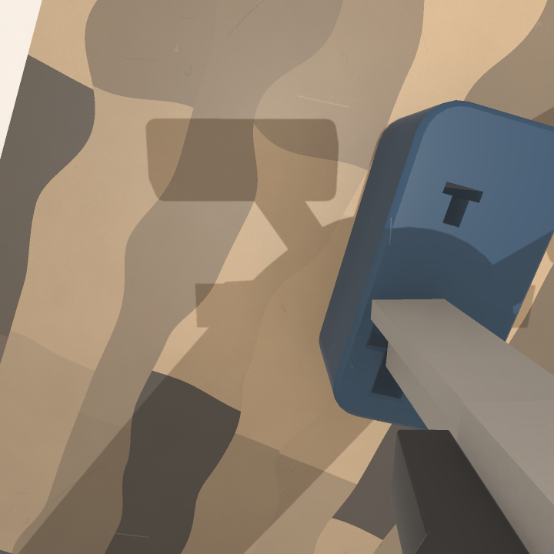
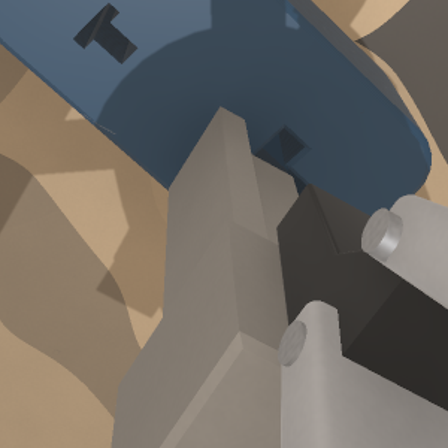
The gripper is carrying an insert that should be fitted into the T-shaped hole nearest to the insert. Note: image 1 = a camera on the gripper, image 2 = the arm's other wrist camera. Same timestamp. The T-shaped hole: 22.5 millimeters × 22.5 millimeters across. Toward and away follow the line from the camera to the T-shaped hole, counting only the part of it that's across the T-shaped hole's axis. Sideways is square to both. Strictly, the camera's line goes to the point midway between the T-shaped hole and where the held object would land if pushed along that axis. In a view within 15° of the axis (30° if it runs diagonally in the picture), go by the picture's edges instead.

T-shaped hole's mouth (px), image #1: (397, 367)
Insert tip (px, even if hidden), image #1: (403, 332)
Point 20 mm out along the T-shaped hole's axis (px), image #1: (421, 403)
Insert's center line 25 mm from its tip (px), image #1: (441, 373)
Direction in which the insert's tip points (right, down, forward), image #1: [-0.07, -0.28, 0.96]
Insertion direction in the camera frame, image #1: [-0.02, -0.27, 0.96]
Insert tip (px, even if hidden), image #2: (237, 169)
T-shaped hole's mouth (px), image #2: (283, 195)
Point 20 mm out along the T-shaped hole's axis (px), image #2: (292, 246)
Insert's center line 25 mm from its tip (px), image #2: (246, 227)
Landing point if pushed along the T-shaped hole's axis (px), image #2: (237, 168)
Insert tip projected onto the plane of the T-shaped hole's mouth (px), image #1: (403, 331)

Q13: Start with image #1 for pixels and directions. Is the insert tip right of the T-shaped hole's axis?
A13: Yes

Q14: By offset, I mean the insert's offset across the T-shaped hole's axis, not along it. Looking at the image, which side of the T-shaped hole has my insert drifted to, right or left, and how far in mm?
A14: Right, 8 mm

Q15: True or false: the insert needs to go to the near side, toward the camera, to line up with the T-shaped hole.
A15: False

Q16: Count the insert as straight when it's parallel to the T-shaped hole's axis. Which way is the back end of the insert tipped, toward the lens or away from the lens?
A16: Away from the lens

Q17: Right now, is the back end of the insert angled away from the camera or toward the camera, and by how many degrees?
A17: Away from the camera, 2 degrees

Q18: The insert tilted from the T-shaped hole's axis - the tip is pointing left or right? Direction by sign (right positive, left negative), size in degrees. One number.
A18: -2

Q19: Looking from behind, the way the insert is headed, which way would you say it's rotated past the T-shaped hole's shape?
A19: Counterclockwise.

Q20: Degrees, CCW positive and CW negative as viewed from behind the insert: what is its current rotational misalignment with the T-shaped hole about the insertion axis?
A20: 14°
